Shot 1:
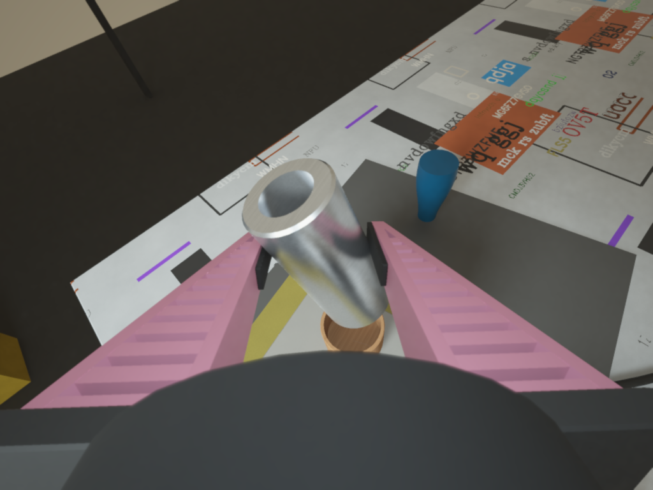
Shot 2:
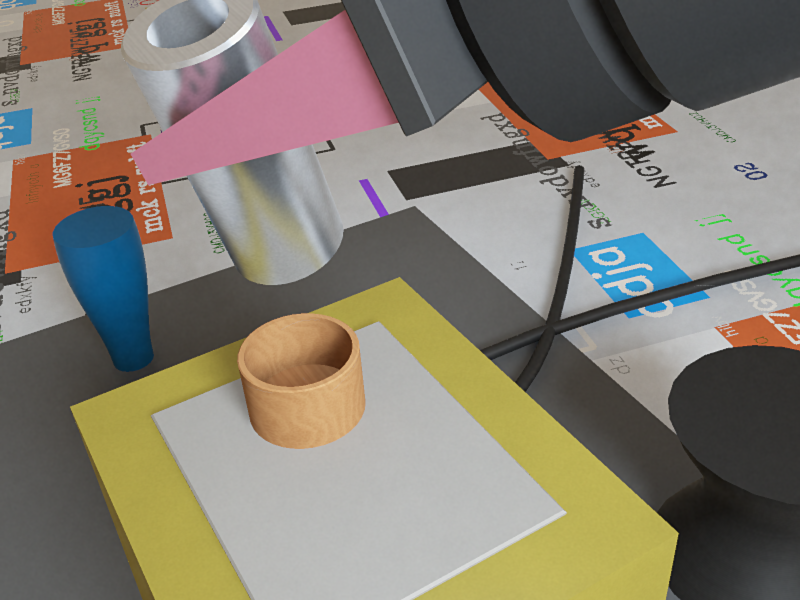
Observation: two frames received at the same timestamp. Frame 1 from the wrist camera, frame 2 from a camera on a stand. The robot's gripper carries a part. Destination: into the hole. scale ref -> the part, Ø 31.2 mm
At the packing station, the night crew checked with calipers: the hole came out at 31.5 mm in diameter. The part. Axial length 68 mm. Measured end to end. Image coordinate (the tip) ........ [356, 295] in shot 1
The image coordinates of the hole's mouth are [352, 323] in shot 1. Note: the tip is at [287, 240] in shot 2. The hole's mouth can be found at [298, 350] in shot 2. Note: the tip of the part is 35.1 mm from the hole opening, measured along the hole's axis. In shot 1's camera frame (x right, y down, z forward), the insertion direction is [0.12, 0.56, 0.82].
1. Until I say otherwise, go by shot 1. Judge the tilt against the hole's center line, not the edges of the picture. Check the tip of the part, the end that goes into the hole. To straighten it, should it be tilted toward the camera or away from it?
Away from it
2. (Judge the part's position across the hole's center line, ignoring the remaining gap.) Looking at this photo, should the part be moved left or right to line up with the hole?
It should be moved left.
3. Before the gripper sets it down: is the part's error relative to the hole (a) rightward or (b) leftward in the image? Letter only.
a
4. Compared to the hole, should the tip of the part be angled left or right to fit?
Left.
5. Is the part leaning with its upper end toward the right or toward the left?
Its upper end is leaning toward the left.
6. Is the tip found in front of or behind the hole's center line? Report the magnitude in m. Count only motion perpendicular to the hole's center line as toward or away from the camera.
0.000 m
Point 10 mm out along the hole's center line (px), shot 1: [351, 317]
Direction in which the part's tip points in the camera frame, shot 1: [0.38, 0.56, 0.74]
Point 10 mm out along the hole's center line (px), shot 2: [293, 322]
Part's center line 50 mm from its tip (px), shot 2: [219, 91]
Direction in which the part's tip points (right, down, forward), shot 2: [0.22, 0.64, 0.74]
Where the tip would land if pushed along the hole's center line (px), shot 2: [303, 341]
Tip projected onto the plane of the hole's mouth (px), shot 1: [358, 322]
